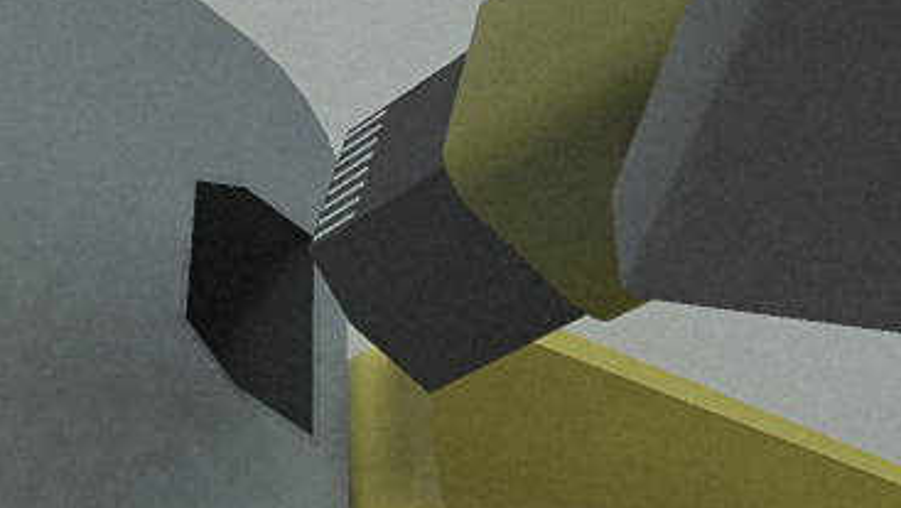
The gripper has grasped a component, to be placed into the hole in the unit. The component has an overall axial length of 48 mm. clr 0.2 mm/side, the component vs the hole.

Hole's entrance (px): (252,290)
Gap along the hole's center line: 9.5 mm

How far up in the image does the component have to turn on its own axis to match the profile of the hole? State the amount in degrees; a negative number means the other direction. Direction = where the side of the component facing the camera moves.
-12

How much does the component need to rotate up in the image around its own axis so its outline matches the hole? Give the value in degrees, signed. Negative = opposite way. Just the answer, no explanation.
-12
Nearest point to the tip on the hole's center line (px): (358,225)
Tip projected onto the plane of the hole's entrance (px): (281,309)

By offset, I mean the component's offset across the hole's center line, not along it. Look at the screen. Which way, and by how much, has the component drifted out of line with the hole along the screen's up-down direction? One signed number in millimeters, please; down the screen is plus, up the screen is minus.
+2.1 mm

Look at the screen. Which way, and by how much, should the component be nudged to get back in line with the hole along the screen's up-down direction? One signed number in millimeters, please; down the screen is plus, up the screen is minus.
-2.1 mm
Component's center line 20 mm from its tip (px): (646,92)
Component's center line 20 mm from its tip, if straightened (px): (655,87)

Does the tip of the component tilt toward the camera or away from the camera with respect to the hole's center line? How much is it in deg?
Away, 5°

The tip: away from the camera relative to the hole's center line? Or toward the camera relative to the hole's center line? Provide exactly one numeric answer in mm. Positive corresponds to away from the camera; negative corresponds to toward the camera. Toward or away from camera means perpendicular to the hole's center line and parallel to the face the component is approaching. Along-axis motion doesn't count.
1.8

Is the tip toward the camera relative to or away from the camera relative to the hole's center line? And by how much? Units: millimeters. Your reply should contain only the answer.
Away, 1.8 mm
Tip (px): (387,246)
